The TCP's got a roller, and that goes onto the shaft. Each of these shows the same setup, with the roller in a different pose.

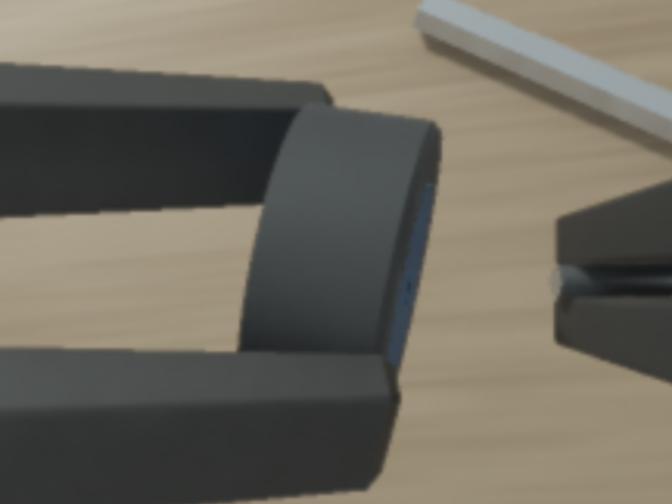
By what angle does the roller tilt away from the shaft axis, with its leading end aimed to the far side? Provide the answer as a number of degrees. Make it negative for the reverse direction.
-18
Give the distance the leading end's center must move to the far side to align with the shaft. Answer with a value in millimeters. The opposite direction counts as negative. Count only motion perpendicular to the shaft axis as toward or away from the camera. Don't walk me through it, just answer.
5.5
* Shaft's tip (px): (555, 281)

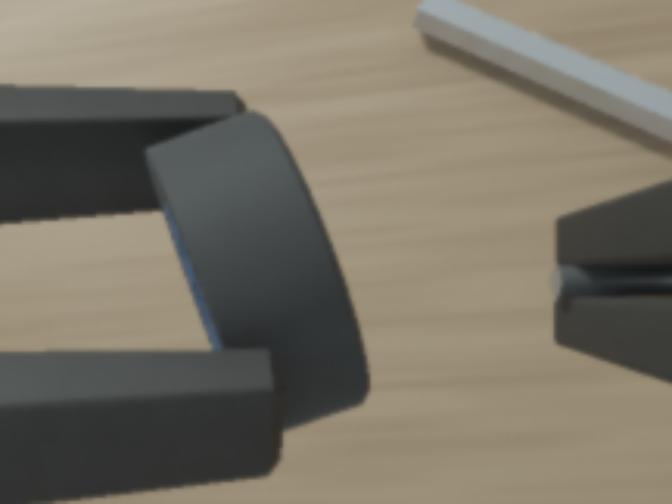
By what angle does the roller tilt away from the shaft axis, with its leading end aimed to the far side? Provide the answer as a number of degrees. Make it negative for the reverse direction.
-1
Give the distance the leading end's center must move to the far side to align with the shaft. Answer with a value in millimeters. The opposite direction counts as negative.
-2.9
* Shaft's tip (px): (555, 281)

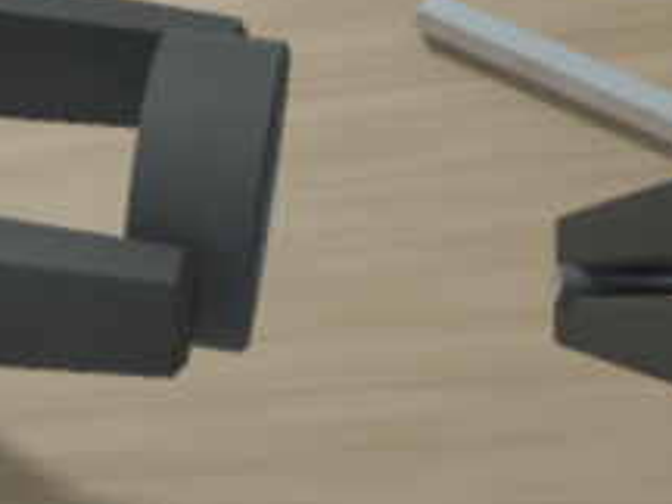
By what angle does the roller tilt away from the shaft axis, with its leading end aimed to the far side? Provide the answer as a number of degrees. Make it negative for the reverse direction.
-9
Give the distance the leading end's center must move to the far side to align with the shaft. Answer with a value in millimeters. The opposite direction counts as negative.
-2.3
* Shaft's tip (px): (555, 281)

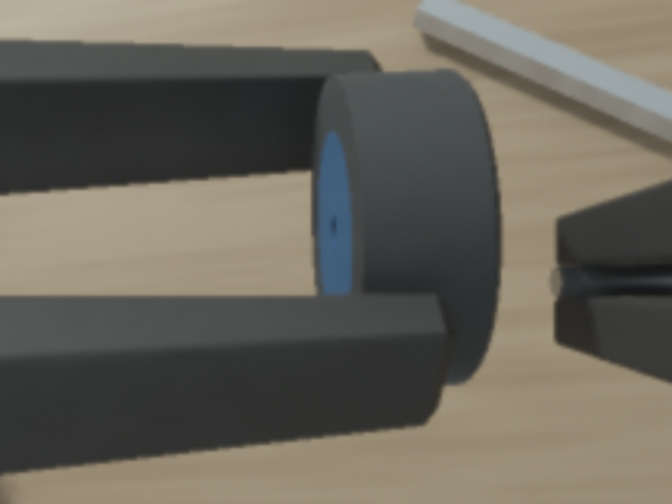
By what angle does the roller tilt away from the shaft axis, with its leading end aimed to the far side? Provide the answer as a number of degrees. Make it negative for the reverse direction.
-1
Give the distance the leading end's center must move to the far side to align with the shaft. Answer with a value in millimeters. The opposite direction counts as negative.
-3.4
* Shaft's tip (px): (555, 281)

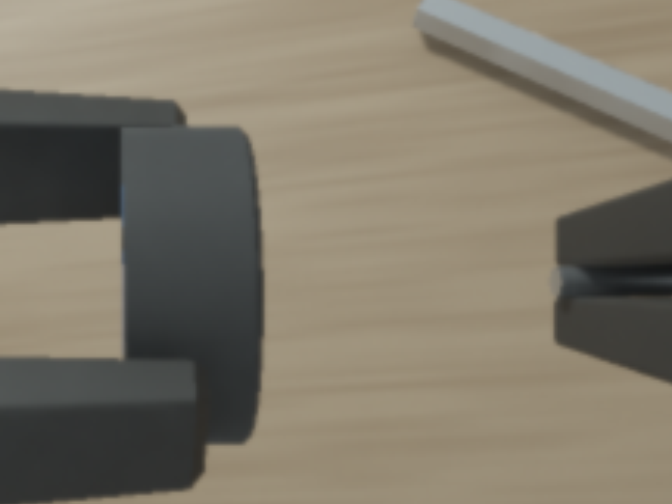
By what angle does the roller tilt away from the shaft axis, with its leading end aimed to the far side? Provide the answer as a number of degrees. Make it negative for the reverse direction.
0
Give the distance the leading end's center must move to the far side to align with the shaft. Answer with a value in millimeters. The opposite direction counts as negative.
0.0
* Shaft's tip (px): (555, 281)

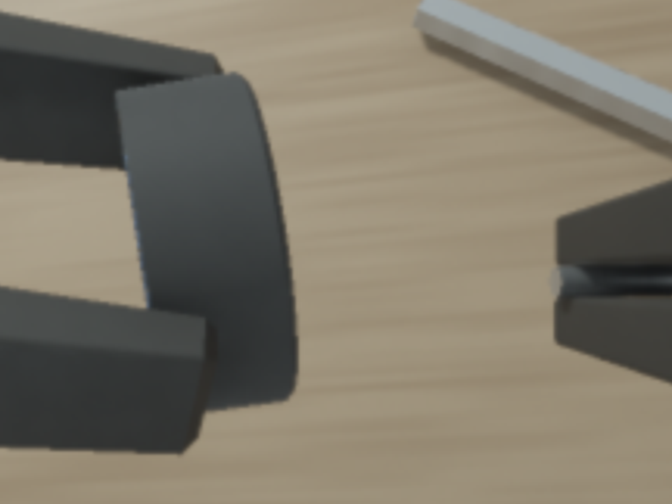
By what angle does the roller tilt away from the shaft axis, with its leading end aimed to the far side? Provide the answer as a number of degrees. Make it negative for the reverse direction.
-1
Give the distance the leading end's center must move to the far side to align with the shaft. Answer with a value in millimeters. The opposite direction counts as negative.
5.3
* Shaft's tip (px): (555, 281)

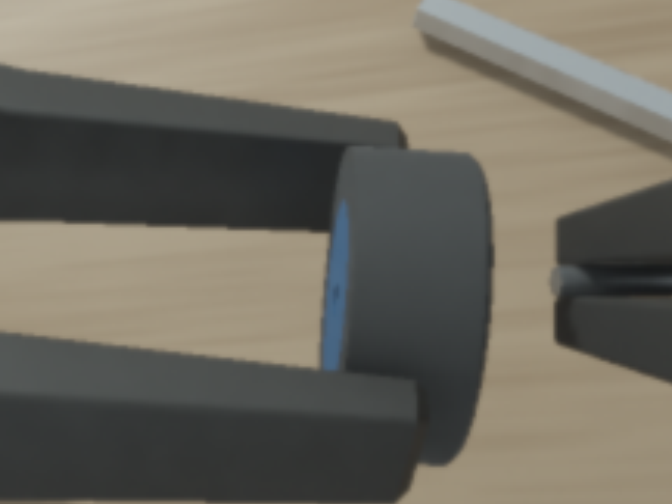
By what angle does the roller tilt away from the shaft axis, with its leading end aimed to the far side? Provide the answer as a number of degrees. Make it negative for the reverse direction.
-5
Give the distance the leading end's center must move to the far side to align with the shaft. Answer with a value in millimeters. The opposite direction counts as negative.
-3.7
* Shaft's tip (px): (555, 281)

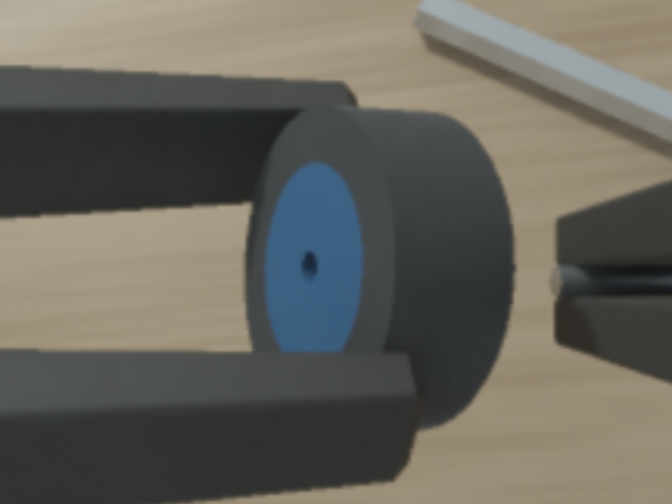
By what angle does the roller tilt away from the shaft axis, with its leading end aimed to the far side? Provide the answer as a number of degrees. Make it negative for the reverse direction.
17
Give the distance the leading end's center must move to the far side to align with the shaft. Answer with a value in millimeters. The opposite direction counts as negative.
-2.4
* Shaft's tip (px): (555, 281)
